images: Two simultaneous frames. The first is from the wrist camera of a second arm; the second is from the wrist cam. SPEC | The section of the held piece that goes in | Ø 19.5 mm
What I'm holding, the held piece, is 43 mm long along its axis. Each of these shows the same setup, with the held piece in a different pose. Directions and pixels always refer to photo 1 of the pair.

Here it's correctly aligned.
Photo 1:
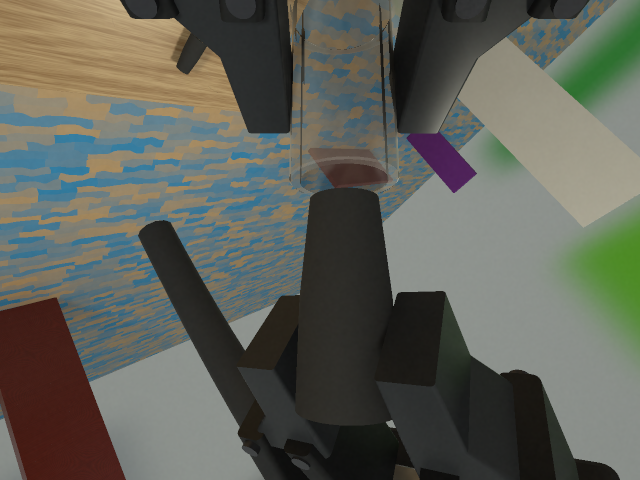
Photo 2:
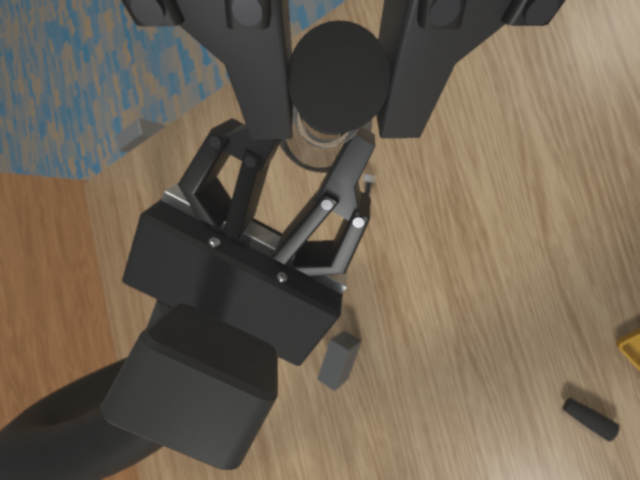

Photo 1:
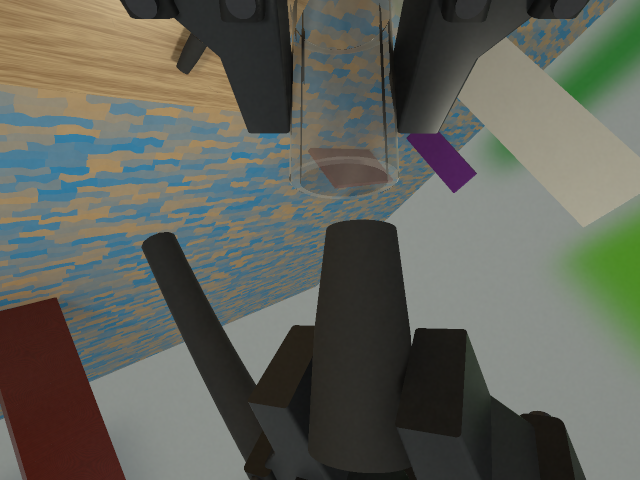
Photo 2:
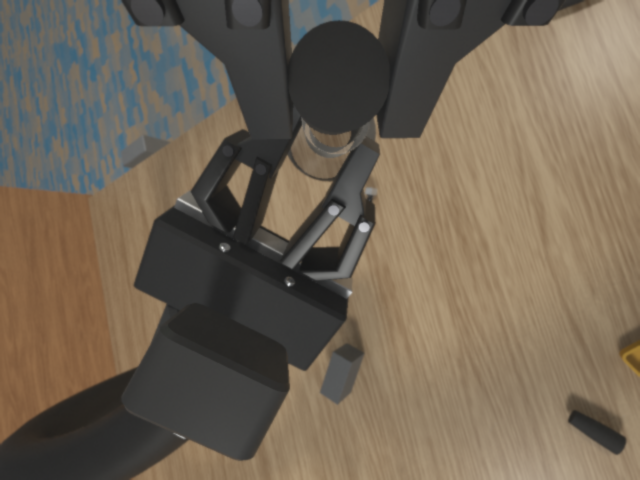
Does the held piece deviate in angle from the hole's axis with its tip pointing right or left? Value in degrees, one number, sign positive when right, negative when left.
1
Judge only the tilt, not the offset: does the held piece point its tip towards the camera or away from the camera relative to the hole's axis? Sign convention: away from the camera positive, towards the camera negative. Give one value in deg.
2
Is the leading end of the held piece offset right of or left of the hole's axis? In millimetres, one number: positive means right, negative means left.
4
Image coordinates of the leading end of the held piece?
(361, 230)

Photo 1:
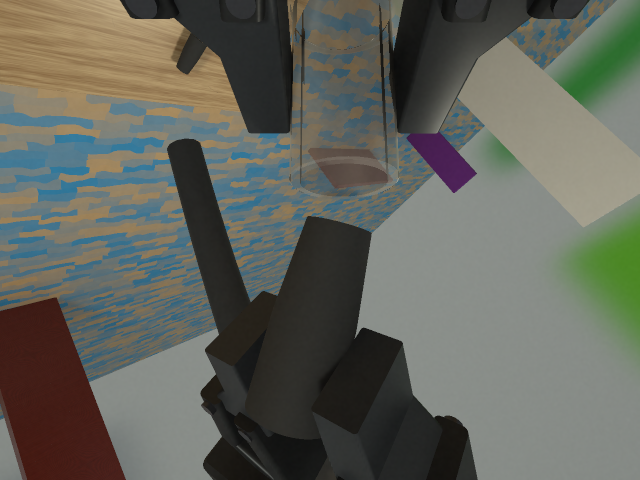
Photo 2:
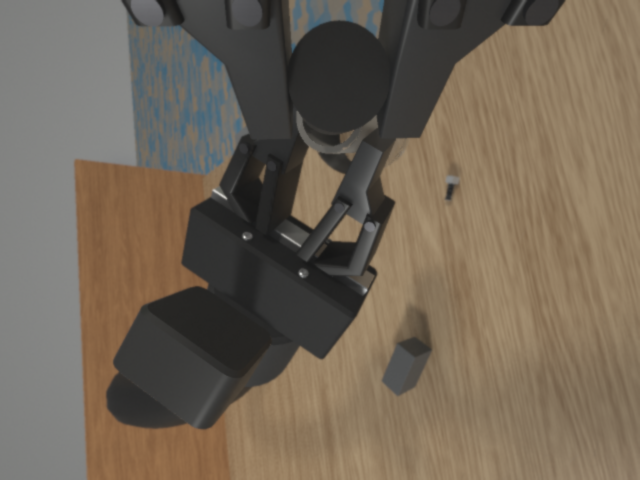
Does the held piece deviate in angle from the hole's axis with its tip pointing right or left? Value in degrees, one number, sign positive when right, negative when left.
15
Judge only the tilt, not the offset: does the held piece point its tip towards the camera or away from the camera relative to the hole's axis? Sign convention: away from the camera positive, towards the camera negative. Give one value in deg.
-8
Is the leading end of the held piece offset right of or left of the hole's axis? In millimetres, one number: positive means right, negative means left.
-1
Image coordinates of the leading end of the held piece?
(339, 225)

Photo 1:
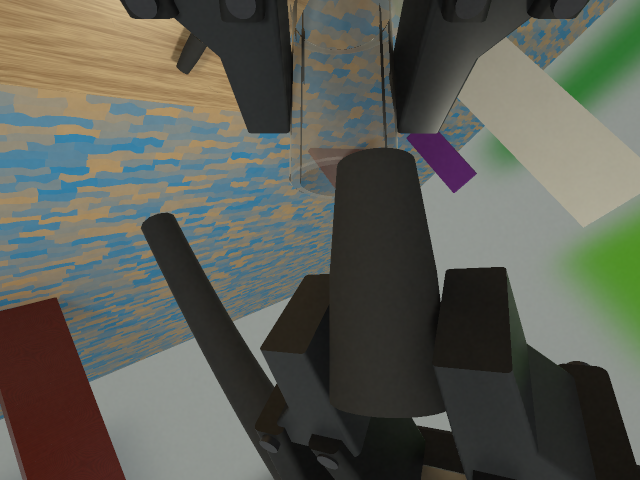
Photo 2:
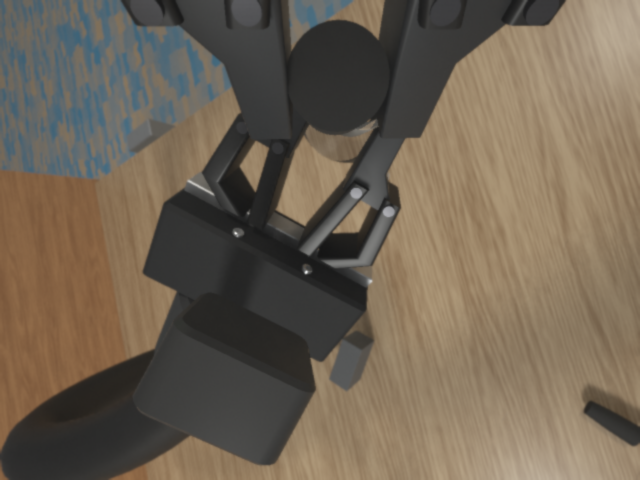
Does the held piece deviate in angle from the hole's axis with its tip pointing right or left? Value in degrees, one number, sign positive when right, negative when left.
-1
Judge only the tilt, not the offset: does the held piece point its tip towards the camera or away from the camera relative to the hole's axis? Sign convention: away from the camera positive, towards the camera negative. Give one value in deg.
0
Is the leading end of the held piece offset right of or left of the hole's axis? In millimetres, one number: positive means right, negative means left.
7
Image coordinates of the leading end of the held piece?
(375, 165)

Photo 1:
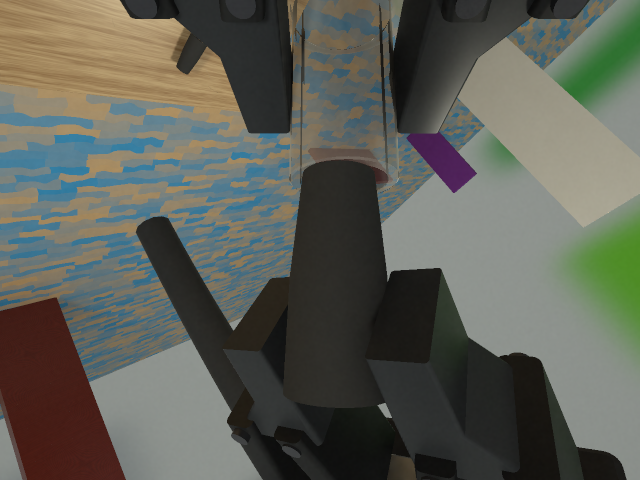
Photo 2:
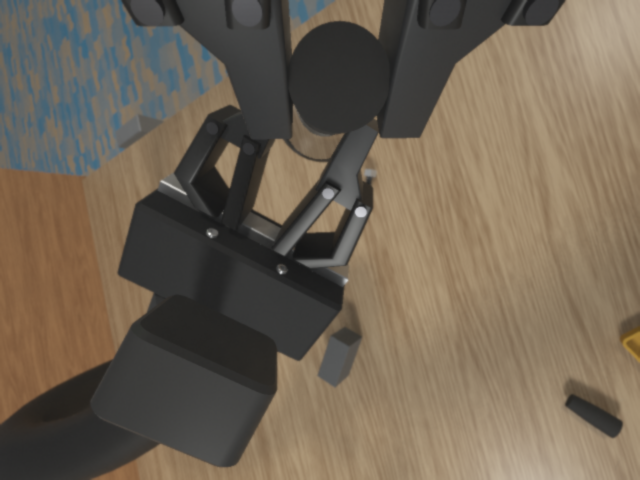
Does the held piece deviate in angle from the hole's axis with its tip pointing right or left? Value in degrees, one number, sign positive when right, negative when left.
1
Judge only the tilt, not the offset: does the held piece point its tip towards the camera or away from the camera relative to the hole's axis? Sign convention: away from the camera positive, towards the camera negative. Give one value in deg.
0
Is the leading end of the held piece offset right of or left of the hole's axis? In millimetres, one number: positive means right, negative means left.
-1
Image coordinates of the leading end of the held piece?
(338, 175)

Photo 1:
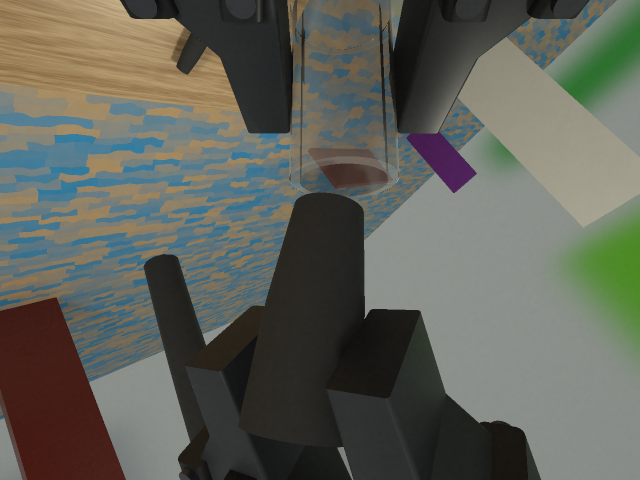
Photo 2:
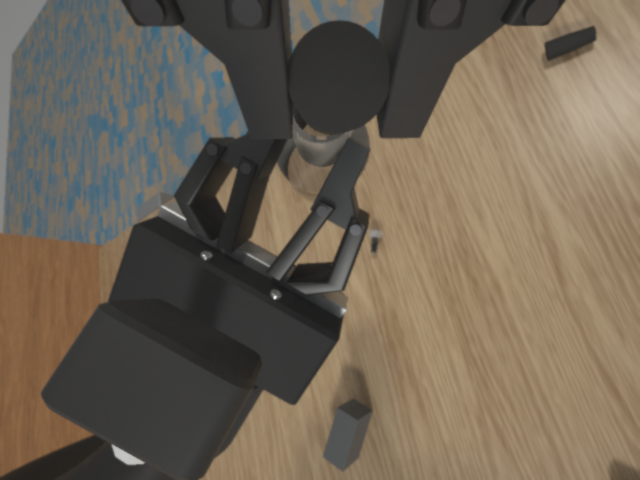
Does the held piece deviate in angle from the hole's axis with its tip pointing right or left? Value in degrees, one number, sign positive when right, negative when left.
7
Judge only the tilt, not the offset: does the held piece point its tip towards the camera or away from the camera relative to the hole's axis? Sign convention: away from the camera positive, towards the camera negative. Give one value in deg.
10
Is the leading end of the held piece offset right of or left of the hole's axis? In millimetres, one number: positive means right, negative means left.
-3
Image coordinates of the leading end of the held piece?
(328, 210)
